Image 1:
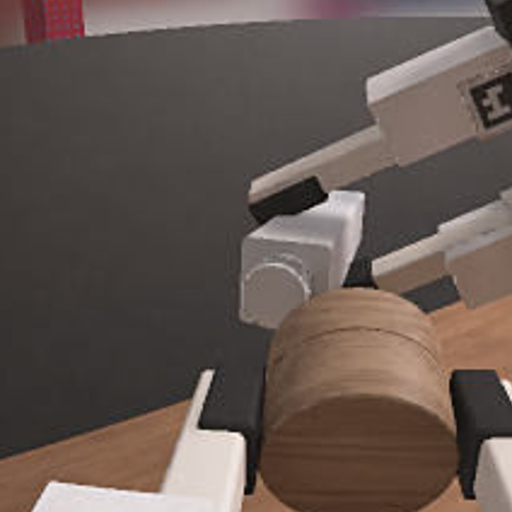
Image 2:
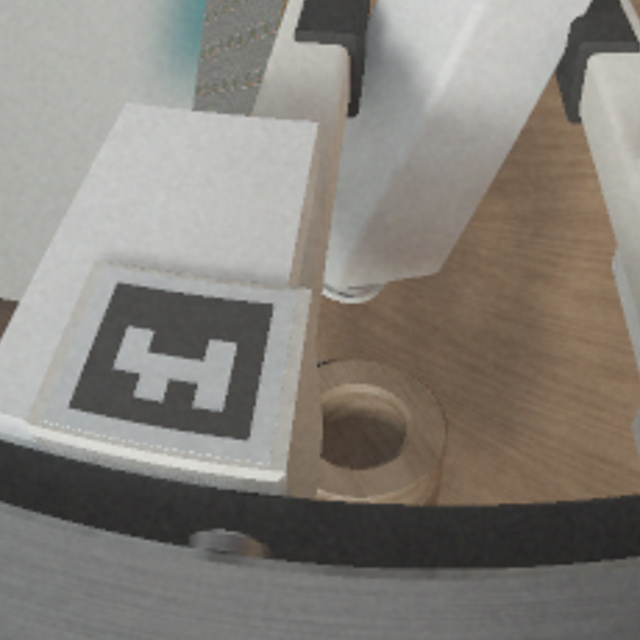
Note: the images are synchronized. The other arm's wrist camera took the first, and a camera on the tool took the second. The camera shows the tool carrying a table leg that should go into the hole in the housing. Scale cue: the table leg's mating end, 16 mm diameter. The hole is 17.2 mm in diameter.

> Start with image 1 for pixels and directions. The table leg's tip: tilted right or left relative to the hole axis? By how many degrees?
9.2° left
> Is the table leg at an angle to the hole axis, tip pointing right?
no
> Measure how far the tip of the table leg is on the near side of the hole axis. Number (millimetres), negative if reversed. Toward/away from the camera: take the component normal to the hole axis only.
-5.5
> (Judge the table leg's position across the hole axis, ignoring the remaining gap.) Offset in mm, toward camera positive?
-5.5 mm
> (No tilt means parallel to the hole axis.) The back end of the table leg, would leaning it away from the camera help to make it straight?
No
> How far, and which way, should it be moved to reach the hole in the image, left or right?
17.0 mm right
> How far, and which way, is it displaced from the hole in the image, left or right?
17.0 mm left
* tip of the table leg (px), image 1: x=273, y=297
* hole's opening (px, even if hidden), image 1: x=355, y=356
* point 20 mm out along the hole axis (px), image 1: x=353, y=295
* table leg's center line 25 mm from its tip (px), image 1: x=296, y=269
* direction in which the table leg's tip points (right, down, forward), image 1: [-0.13, 0.22, -0.97]
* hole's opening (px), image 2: x=358, y=425
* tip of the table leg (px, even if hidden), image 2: x=341, y=270
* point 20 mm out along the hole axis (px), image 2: x=356, y=367
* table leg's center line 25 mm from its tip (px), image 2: x=393, y=174
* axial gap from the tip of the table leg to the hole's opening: 25.3 mm
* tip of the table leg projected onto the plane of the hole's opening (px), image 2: x=344, y=351
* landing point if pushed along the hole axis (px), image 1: x=264, y=374
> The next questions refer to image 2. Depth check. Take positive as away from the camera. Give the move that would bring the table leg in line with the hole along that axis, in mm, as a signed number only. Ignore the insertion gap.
-17.8
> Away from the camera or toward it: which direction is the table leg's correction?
Toward the camera.
